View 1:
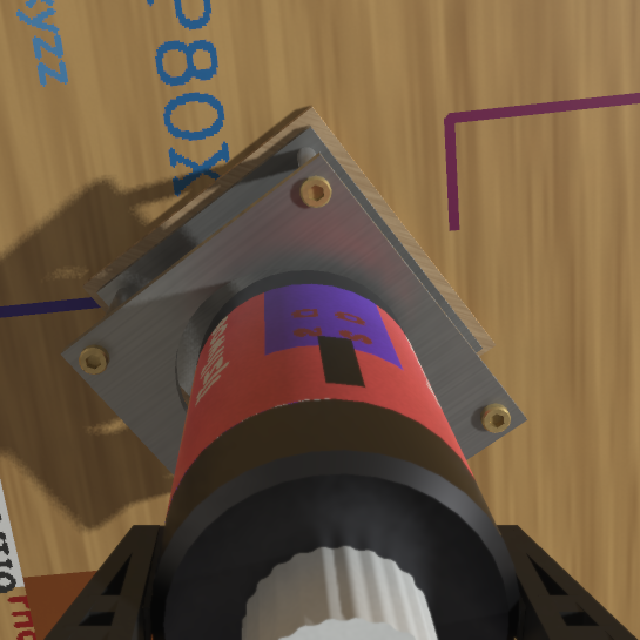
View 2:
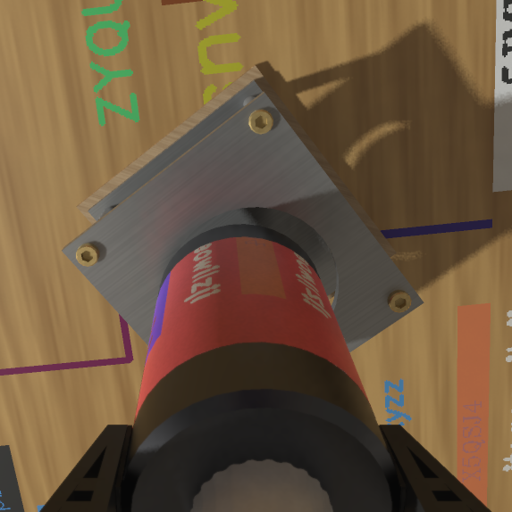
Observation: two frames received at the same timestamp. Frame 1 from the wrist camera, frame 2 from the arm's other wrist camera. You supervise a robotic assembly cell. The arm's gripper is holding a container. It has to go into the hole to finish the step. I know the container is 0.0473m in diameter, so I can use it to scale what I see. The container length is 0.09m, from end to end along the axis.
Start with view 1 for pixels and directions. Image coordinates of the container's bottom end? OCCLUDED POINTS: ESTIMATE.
(304, 368)
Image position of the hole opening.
(285, 373)
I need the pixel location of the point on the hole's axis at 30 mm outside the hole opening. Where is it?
(289, 445)
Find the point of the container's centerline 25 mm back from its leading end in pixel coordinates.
(310, 423)
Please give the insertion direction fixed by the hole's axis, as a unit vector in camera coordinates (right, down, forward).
[0.00, -0.26, 0.96]
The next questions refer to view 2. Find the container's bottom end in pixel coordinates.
(240, 297)
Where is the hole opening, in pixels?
(253, 288)
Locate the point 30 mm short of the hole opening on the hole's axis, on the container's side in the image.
(262, 340)
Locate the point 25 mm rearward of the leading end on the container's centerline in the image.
(244, 344)
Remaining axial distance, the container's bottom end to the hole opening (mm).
1.9 mm
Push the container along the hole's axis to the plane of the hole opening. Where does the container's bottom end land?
(239, 294)
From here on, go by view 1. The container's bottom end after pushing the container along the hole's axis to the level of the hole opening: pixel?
(303, 365)
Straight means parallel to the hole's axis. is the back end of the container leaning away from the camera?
no
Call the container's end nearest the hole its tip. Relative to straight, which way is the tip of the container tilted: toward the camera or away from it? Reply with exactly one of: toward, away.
away
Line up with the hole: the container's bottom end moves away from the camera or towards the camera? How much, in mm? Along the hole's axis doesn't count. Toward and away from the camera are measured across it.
1.6 mm away
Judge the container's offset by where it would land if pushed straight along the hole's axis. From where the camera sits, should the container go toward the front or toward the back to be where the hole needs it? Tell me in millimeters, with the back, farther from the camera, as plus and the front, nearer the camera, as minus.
+1.6 mm
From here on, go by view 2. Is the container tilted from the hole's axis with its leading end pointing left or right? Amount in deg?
1 degree right
